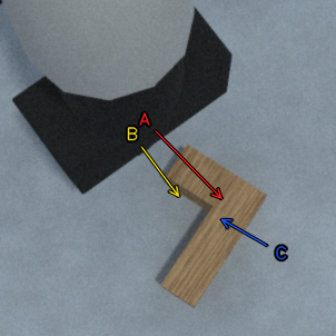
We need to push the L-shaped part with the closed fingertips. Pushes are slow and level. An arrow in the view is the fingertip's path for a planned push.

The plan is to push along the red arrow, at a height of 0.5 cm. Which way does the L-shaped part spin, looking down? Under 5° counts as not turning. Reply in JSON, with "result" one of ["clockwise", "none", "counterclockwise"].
{"result": "clockwise"}
